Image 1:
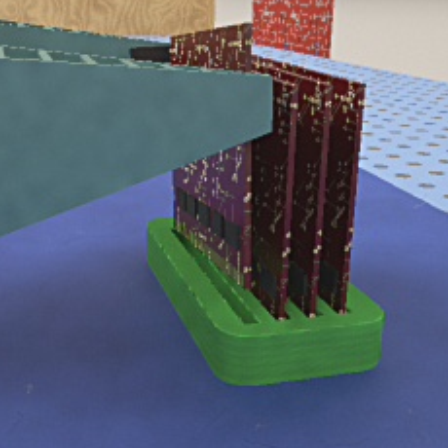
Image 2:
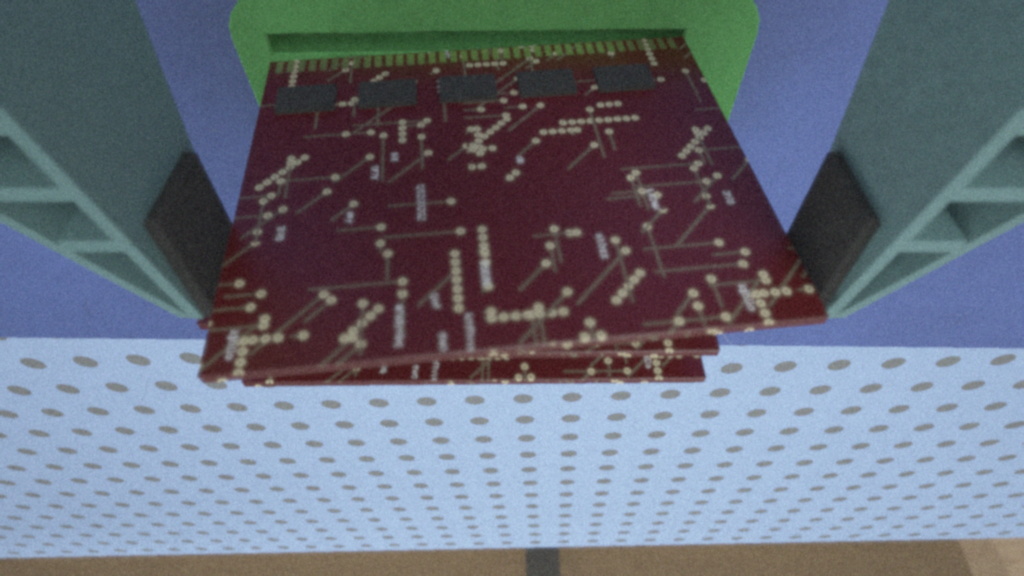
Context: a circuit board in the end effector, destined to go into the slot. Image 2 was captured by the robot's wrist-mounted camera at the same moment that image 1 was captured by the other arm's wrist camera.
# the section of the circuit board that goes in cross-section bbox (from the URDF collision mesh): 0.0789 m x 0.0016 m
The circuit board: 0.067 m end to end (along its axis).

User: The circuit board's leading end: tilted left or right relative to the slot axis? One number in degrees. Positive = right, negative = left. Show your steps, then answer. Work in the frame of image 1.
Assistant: Leading end at (205, 253)
50 mm back along its center line: (204, 89)
If it were straight, that would be at (208, 91)
The difference has a component of 4.3 px left
At about 3.42 px/mm, that's 4.3 / 3.42 = 1.3 mm
Its back end leans asin(1.3 / 50) = 1° that way, so its leading end points right
Final answer: 1
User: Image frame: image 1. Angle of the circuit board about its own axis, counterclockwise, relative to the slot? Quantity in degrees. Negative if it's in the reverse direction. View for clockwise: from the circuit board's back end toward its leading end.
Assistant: -1
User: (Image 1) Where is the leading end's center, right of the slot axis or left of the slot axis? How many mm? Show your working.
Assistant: Leading end at (205, 253), slot at (207, 267)
Gap along the axis ≈ 4.3 mm
Pushed straight in, it lands at (205, 266)
Its miss has a component of 2.6 px left
Scale that way ≈ 3.19 px/mm
Offset = 2.6 / 3.19 = 0.8 mm
Final answer: left, 0.8 mm
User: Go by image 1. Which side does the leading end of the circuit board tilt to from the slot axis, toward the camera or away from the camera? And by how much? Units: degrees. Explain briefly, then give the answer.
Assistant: If it were straight, the circuit board would be seen about 70° from end-on
It's seen about 75° from end-on
Its back end leans 75 - 70 = 5° away from the camera, so its leading end points toward the camera
Final answer: toward, 5°
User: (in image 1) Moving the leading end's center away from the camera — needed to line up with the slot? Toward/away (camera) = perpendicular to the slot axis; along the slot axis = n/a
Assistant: no
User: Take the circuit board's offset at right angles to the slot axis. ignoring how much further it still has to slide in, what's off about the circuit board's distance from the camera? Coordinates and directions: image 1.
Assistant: it's too far
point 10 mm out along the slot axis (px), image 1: (208, 237)
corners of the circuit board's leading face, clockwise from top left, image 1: (174, 228), (179, 228), (247, 287), (242, 288)
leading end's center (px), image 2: (481, 52)
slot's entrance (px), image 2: (475, 42)
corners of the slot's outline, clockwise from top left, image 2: (266, 35), (684, 30), (680, 49), (273, 53)
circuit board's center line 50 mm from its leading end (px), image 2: (509, 248)
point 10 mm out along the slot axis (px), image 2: (474, 71)
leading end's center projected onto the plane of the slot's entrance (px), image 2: (482, 39)
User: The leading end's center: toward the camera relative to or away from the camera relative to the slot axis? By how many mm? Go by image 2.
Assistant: toward, 0.6 mm
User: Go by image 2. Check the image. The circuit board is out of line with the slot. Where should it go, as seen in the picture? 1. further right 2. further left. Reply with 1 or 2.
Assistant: 2
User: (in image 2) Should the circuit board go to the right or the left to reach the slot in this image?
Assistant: The left
